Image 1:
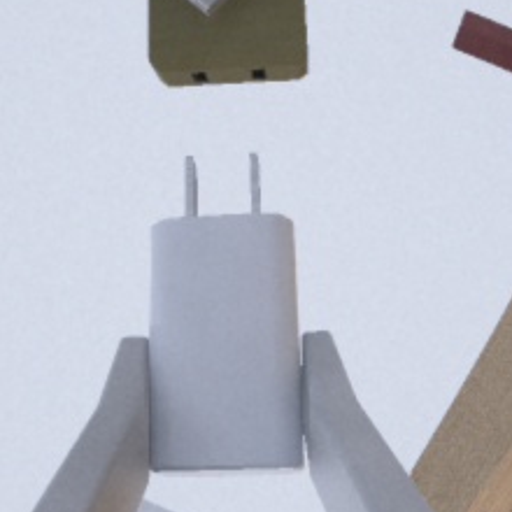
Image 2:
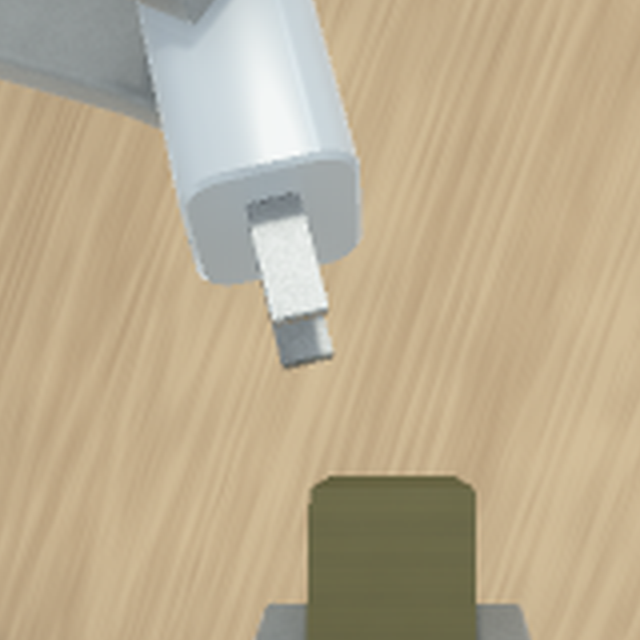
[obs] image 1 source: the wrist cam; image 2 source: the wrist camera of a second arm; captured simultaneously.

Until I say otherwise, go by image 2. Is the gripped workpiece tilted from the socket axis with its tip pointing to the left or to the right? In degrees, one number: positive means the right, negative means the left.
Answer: 14
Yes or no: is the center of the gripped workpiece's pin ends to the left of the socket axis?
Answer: yes
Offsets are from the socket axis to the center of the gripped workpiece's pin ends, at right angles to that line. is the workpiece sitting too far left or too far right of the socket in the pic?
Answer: too far left
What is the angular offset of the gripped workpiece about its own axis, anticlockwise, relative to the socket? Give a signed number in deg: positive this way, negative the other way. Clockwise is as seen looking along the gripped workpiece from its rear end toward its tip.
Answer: 0
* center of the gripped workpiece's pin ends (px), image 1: [222, 159]
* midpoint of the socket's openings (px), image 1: [229, 76]
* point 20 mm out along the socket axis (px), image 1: [232, 166]
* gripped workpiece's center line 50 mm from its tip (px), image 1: [227, 410]
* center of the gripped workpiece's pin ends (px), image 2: [305, 342]
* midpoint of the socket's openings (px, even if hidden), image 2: [392, 515]
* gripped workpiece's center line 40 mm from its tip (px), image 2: [236, 62]
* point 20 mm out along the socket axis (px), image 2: [392, 347]
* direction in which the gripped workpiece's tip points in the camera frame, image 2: [0.25, 0.91, -0.32]
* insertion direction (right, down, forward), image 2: [0.00, 0.95, -0.32]
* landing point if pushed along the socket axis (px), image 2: [300, 512]
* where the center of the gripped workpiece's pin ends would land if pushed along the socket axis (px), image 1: [219, 63]
